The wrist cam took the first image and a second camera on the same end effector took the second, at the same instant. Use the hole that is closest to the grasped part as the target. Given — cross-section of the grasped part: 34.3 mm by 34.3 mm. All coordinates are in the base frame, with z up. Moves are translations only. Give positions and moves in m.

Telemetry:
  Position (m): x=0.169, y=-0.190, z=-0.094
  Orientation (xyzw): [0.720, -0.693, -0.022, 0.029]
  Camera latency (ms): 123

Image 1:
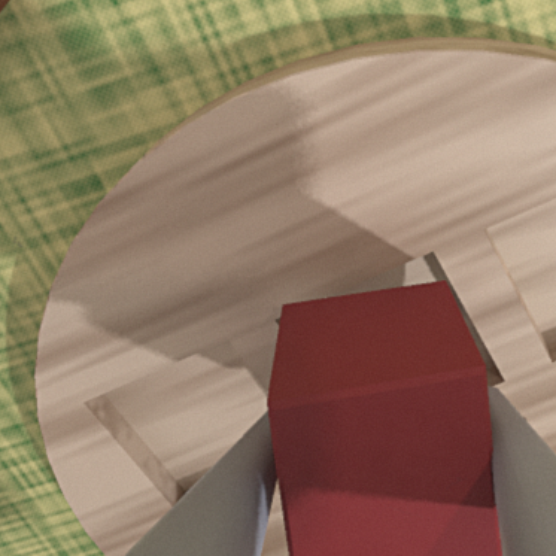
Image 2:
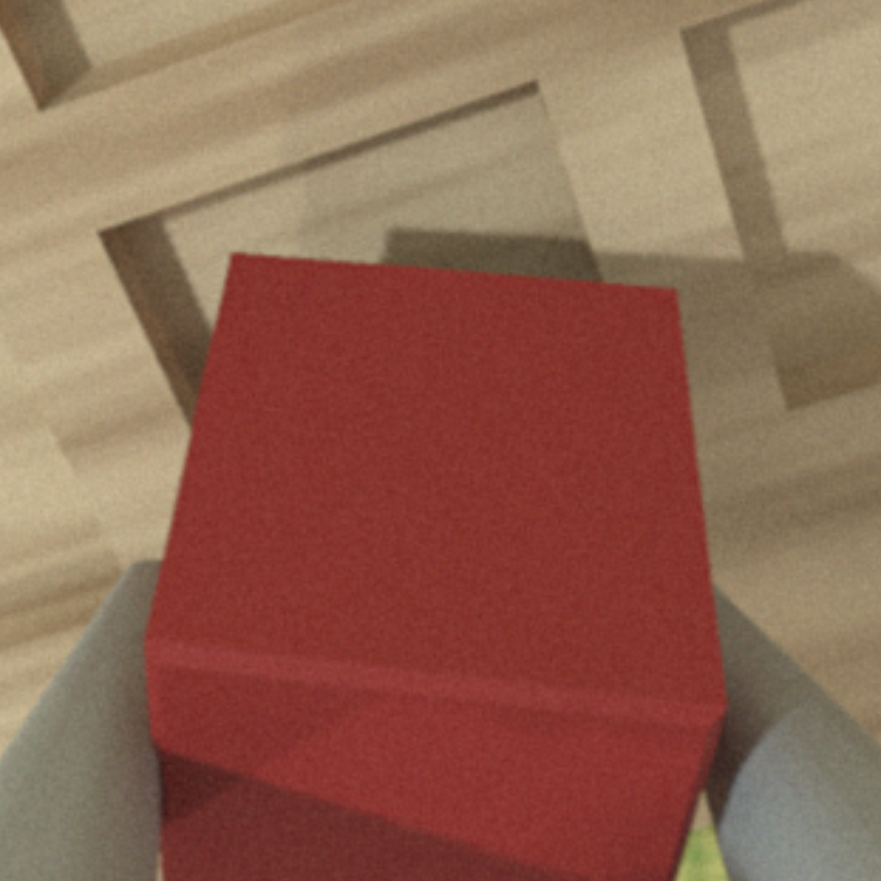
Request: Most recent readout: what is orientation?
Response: [0.720, -0.693, -0.022, 0.029]
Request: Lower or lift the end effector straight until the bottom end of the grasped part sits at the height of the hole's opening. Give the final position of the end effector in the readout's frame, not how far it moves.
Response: x=0.169, y=-0.190, z=-0.101
